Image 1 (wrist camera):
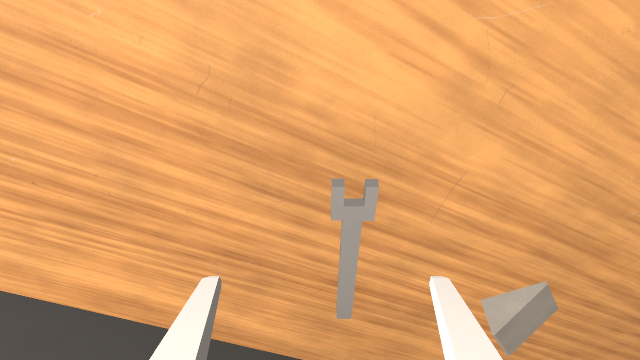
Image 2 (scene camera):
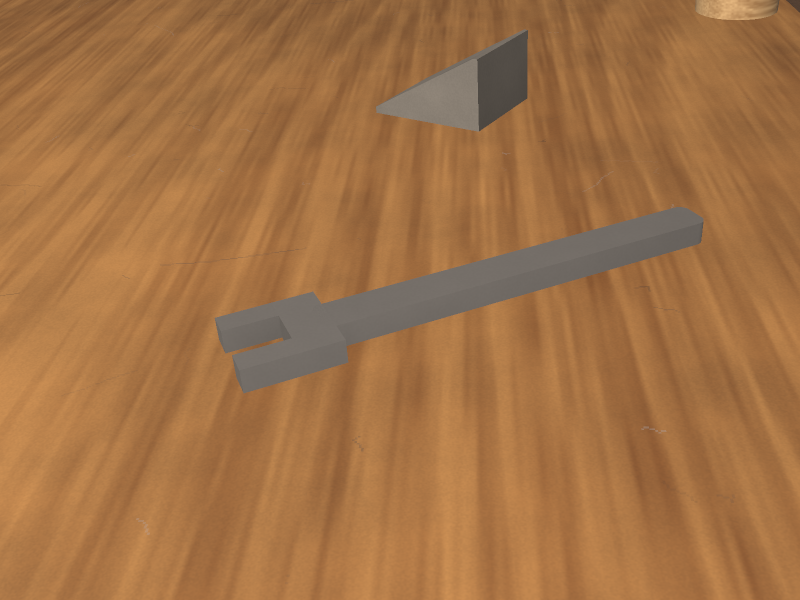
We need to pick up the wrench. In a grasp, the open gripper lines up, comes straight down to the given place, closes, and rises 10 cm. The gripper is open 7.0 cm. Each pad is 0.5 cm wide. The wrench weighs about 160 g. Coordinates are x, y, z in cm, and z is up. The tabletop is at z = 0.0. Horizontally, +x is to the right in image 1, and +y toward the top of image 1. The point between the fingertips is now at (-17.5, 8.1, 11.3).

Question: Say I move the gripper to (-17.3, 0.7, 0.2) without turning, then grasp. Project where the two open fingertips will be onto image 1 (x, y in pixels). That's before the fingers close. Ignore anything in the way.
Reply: (276, 204) and (378, 204)

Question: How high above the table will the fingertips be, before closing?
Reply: 0.2 cm

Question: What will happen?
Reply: It's held firmly, and lifts cleanly.
